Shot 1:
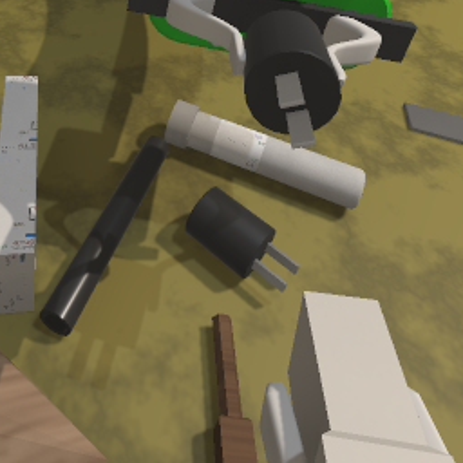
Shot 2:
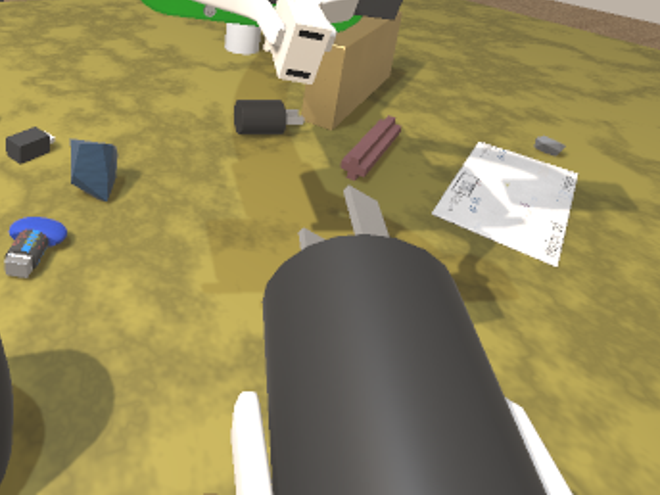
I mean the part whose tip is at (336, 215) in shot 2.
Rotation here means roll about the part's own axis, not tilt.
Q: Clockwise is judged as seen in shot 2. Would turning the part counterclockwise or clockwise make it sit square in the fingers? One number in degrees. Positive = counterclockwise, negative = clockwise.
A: +30

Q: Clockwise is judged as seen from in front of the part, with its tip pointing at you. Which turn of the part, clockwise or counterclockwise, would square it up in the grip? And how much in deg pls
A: 30° clockwise

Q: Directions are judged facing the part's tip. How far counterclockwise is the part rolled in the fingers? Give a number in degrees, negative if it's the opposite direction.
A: +30

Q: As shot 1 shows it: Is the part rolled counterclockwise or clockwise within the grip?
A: counterclockwise
